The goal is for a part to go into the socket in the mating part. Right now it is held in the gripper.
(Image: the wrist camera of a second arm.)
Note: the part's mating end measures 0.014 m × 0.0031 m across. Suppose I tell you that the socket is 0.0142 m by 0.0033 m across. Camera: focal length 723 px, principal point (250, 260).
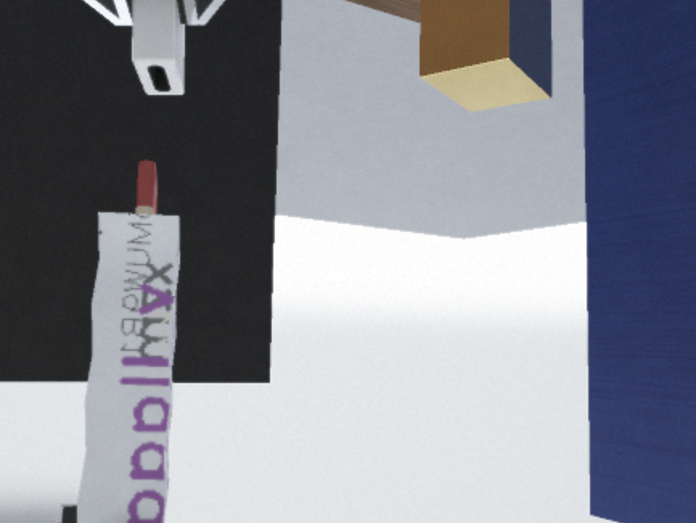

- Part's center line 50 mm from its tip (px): (132, 445)
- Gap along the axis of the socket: 18.2 mm

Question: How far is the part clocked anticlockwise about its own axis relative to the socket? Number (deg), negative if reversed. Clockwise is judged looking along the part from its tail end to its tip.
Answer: -5

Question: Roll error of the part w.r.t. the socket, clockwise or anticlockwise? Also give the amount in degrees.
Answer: Clockwise, 5 degrees
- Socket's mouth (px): (159, 79)
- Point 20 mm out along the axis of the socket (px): (158, 181)

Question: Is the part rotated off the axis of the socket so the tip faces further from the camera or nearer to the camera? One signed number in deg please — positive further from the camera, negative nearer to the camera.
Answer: +5

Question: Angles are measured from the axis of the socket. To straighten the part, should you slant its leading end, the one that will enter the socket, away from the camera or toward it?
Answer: toward
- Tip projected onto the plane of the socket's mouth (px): (150, 79)

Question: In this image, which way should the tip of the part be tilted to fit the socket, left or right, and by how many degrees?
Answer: Left, 2 degrees

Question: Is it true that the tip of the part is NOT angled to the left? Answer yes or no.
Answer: yes

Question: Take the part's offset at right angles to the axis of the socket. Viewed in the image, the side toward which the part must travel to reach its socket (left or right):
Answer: Right

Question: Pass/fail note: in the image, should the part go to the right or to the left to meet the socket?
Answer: To the right
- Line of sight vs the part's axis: 72 degrees
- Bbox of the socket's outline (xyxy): [145, 65, 172, 91]
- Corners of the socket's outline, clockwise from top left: (145, 65), (163, 65), (172, 91), (155, 91)
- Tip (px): (148, 172)
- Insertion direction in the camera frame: [0.00, -0.99, 0.11]
